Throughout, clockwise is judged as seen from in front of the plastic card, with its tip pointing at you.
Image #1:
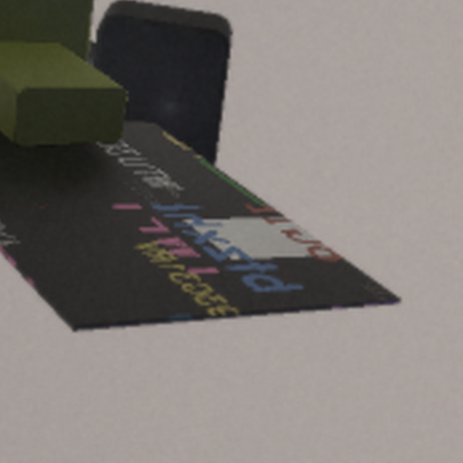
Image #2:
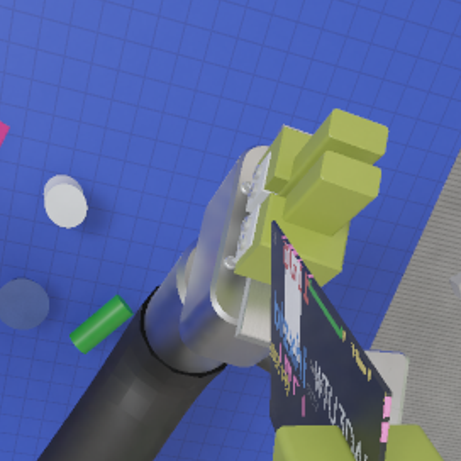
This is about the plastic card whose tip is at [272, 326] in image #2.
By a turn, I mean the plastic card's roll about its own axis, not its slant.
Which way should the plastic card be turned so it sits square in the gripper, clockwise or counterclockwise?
counterclockwise
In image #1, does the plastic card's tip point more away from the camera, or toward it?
toward
